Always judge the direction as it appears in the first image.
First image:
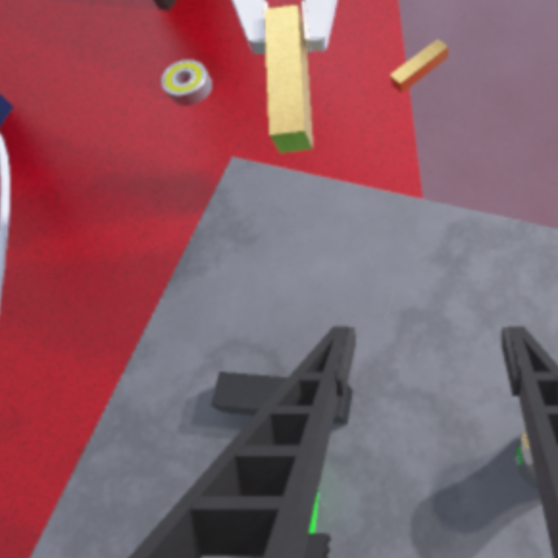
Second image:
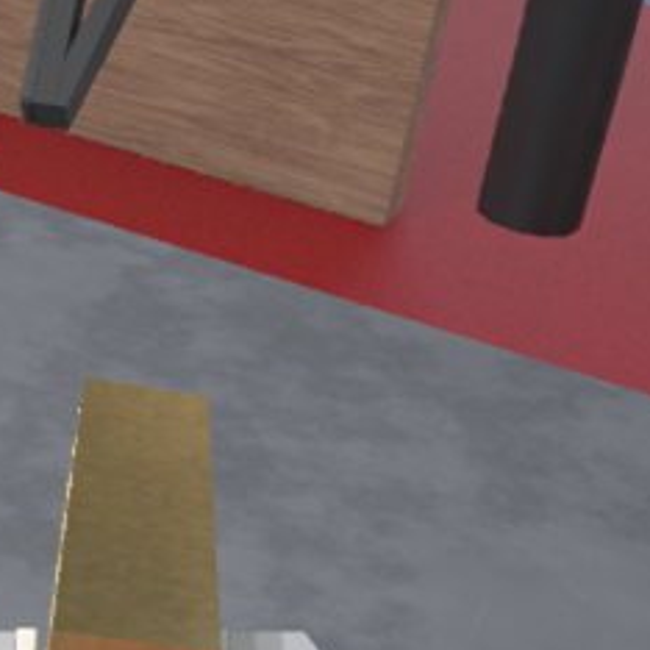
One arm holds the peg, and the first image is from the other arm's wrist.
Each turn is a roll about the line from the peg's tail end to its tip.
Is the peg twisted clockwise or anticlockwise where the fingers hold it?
Anticlockwise
